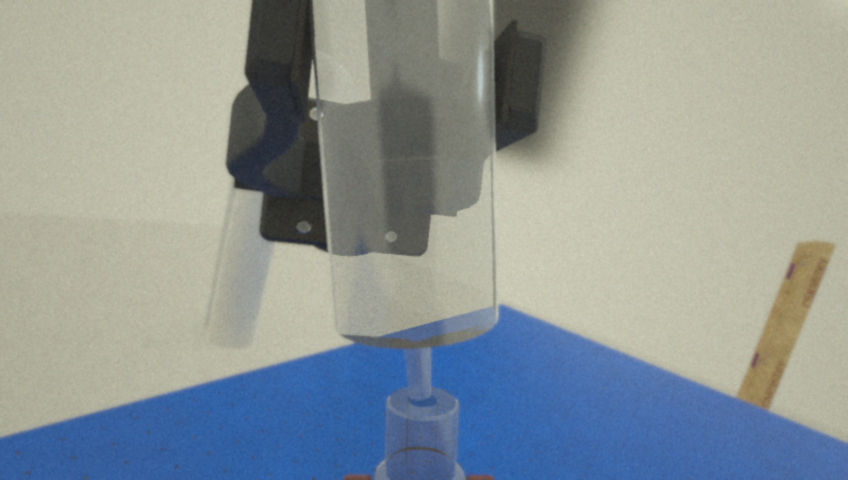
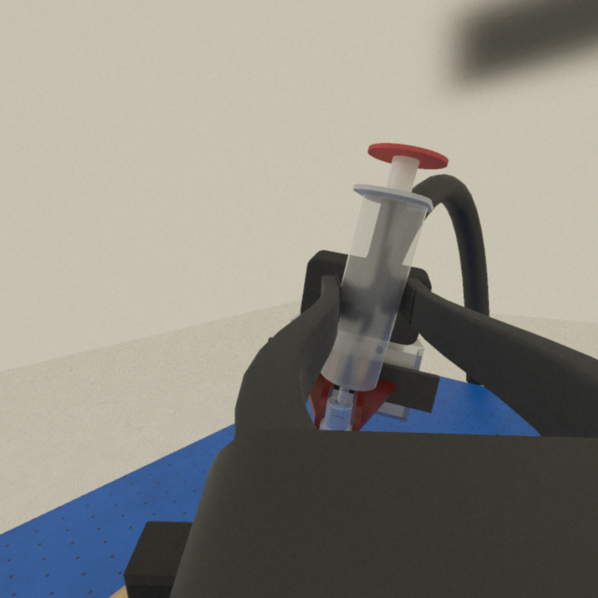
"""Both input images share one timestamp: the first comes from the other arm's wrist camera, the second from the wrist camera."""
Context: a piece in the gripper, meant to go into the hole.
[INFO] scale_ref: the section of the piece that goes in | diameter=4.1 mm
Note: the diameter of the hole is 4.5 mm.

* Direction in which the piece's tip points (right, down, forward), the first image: [0.04, 0.99, 0.15]

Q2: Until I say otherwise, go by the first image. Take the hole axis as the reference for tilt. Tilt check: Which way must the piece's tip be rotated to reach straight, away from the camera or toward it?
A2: The tip must be rotated 4.6° toward the camera.
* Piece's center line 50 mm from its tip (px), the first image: x=403, y=43
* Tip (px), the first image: x=420, y=394
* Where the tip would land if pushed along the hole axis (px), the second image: x=340, y=403
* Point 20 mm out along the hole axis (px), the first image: x=427, y=266
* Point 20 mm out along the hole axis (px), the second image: x=347, y=359
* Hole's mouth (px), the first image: x=422, y=400
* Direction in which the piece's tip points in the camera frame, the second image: [-0.21, 0.95, 0.22]
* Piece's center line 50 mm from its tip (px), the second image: x=371, y=288

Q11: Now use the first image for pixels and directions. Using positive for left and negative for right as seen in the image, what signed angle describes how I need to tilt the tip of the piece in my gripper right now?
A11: 4.6°

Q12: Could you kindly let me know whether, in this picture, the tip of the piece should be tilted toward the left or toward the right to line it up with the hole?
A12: The tip should be tilted toward the left.

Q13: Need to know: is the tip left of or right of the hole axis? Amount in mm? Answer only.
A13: Left, 0.4 mm

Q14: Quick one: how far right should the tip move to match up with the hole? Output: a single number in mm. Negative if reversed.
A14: 0.4
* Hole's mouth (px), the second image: x=340, y=402
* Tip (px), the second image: x=340, y=402

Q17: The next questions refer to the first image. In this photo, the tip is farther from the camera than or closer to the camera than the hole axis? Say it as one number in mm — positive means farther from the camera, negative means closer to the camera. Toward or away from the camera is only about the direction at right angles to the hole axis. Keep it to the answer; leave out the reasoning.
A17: 1.0

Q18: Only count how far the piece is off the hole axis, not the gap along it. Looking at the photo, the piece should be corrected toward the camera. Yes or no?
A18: Yes
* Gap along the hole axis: 0.3 mm
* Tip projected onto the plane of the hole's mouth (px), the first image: x=420, y=396
